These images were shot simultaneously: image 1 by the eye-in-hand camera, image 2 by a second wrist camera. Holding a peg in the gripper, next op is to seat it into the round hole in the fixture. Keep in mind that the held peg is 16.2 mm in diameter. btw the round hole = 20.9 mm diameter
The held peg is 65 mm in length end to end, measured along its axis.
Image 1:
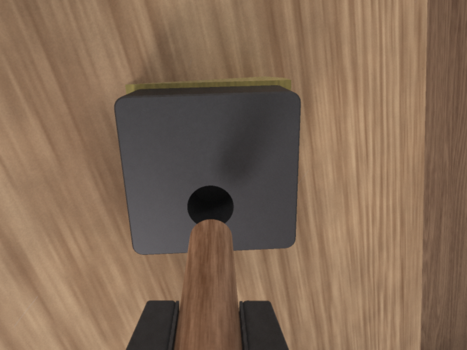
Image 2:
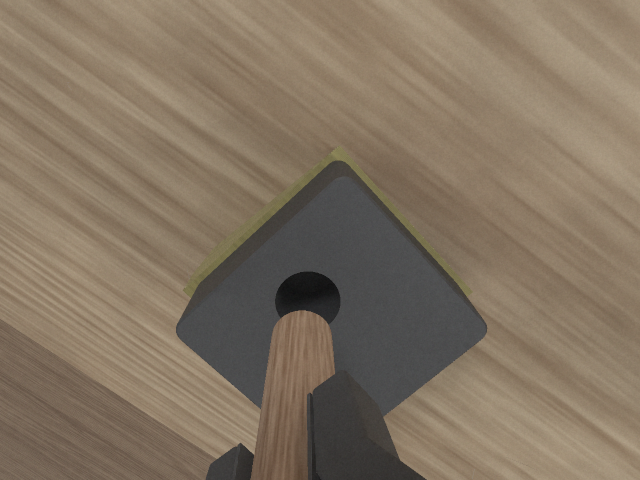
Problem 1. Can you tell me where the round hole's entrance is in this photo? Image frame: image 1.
(210, 207)

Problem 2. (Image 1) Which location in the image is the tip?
(211, 238)

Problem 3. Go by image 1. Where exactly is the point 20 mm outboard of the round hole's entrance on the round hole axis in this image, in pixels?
(209, 228)

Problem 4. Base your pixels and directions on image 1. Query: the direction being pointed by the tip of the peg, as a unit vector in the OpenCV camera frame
[-0.05, -0.32, 0.95]

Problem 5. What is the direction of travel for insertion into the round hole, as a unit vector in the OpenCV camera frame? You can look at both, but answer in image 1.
[-0.05, -0.32, 0.95]

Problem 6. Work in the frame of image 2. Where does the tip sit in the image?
(301, 337)

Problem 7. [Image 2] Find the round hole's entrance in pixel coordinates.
(307, 301)

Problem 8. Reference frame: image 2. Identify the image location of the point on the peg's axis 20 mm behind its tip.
(300, 380)

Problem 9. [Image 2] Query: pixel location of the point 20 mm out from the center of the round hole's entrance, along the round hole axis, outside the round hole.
(307, 332)

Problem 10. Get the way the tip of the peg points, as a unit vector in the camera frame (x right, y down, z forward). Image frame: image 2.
[-0.04, -0.28, 0.96]

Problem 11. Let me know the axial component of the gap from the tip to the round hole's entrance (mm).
25

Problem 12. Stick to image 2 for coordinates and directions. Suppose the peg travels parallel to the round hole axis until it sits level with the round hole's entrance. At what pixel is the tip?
(302, 299)

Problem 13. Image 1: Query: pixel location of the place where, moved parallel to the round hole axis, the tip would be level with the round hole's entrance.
(211, 210)

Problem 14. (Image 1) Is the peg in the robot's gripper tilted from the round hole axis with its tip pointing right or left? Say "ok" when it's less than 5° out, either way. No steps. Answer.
ok

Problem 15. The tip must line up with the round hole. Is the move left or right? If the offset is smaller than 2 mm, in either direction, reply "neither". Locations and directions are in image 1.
neither

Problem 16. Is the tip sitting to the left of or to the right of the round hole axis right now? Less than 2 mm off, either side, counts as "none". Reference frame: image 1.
none

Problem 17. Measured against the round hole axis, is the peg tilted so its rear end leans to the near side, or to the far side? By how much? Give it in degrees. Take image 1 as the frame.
0°

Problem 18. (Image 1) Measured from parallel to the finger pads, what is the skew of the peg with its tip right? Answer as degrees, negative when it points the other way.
0

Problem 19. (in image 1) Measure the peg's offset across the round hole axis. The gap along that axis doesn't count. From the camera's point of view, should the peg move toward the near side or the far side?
Toward the near side.

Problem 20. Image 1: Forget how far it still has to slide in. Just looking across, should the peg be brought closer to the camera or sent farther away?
closer
